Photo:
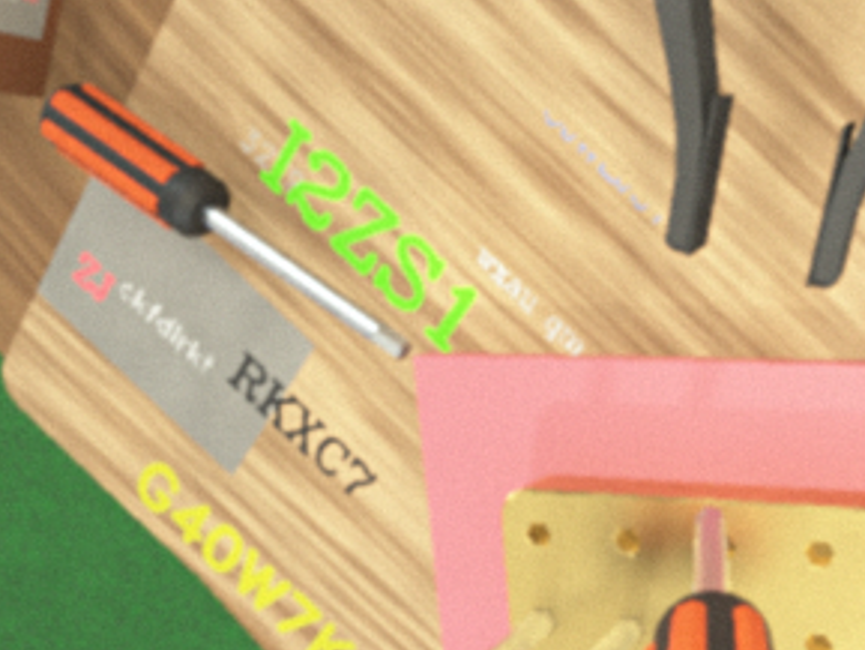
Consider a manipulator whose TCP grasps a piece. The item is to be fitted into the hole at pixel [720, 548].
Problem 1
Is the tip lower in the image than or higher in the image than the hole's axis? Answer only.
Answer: higher
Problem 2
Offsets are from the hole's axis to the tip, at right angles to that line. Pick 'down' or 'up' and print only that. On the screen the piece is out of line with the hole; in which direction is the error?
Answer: up
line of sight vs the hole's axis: 24°
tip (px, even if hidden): (710, 519)
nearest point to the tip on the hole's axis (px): (702, 568)
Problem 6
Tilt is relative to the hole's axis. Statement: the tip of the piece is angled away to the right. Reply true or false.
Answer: false
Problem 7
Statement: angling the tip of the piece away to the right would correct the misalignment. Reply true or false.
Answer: true
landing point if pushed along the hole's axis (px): (727, 501)
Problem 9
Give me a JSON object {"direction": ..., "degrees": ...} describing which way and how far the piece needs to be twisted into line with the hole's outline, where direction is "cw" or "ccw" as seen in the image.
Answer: {"direction": "ccw", "degrees": 15}
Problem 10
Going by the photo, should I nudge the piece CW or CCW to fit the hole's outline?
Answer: Nudge it 15° CCW.
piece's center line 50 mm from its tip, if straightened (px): (645, 582)
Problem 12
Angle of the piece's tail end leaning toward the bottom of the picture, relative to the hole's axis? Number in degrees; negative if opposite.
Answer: 0
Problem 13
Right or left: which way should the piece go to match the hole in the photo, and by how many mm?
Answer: Left, 2.2 mm
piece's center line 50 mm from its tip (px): (711, 586)
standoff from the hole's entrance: 17.5 mm
